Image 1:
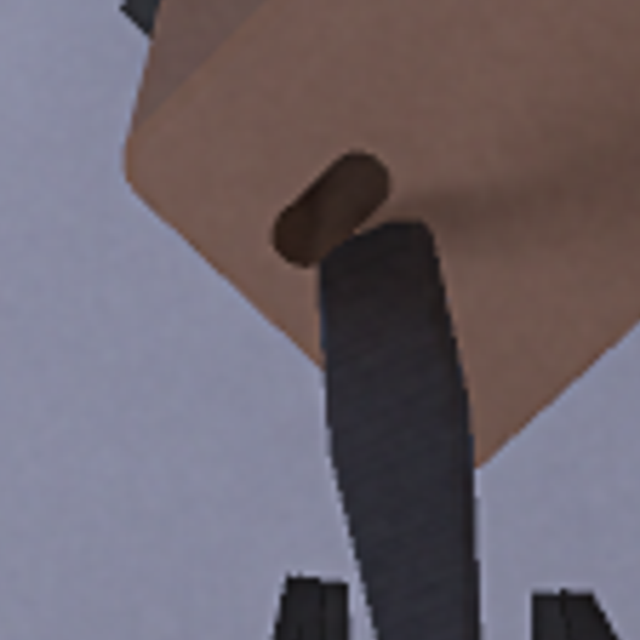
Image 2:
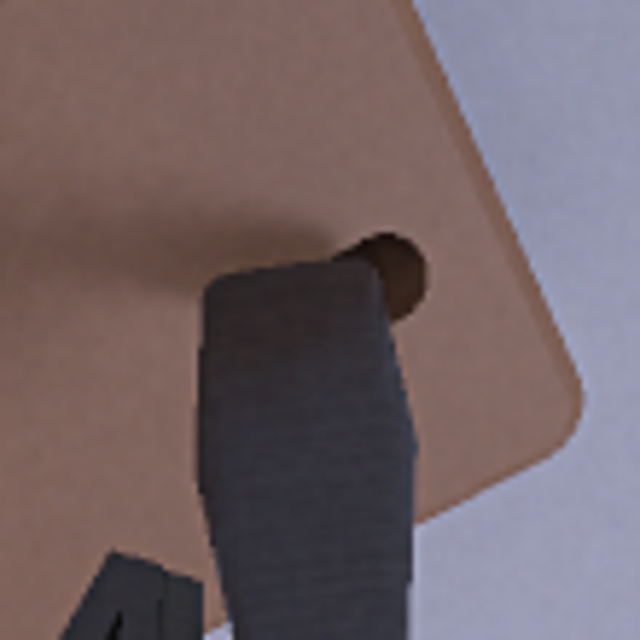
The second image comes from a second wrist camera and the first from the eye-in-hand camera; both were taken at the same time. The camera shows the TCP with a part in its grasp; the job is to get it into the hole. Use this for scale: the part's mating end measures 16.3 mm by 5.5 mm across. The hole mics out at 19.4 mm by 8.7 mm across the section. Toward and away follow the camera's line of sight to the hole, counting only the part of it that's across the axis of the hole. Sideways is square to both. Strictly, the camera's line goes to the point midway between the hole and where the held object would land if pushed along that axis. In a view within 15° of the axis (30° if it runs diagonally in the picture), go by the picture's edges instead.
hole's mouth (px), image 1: (331, 210)
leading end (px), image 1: (372, 241)
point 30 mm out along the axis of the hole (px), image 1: (330, 347)
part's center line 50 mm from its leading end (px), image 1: (408, 487)
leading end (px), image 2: (289, 281)
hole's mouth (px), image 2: (332, 307)
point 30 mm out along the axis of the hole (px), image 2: (374, 414)
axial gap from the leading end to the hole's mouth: 3.7 mm
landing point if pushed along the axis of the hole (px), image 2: (285, 271)
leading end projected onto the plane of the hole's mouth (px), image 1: (371, 225)
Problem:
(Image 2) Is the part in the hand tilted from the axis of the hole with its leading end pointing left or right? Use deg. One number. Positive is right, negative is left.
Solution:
4
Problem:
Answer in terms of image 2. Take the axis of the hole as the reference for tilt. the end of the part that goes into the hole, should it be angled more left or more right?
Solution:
left
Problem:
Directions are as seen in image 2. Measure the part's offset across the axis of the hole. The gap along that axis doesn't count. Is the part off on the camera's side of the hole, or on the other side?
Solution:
the camera's side
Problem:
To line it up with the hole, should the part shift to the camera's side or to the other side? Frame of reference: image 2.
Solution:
the other side
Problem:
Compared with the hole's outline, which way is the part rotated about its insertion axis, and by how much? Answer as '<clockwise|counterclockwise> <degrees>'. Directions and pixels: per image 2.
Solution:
clockwise 21
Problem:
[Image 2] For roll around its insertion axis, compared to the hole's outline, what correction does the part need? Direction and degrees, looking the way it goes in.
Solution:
Counterclockwise 21°
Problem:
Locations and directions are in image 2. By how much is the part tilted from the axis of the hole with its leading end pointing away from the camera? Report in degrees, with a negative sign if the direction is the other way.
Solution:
-1
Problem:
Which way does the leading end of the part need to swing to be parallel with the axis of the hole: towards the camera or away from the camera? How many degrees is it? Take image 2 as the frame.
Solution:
away, 1°
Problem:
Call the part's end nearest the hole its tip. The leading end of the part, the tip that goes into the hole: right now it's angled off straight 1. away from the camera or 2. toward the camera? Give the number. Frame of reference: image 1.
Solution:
1
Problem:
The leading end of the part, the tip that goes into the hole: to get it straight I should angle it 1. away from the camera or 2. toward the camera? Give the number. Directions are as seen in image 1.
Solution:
2
